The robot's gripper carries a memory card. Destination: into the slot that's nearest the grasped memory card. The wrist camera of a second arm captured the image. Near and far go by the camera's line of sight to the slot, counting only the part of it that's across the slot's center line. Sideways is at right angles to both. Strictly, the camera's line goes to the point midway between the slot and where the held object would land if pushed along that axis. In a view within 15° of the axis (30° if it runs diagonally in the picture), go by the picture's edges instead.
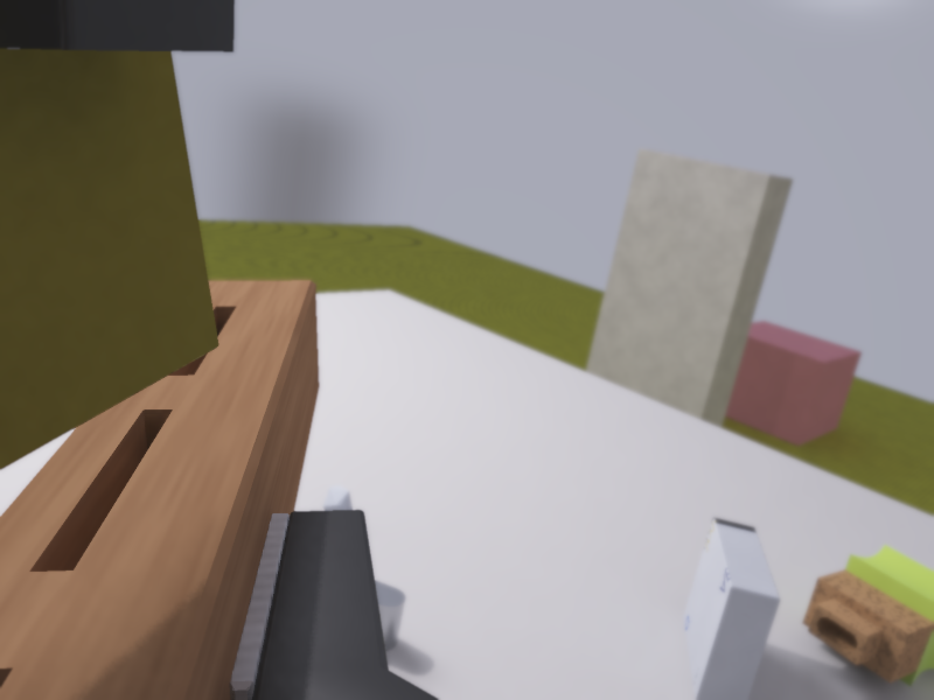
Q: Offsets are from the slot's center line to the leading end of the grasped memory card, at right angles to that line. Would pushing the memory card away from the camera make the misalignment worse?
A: No
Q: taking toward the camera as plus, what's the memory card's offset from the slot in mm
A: +7.8 mm
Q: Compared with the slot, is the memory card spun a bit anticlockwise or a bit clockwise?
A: clockwise
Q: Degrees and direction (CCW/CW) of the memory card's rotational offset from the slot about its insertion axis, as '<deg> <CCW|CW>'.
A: 23 CW
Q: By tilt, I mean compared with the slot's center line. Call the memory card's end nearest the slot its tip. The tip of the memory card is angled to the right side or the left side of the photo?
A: It is angled to the right side.
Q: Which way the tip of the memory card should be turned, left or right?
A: It should be turned to the left.
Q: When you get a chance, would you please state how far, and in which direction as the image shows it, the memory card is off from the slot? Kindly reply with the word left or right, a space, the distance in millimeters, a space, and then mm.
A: left 0.9 mm
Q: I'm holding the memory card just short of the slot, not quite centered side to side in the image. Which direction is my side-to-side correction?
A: Rightward.
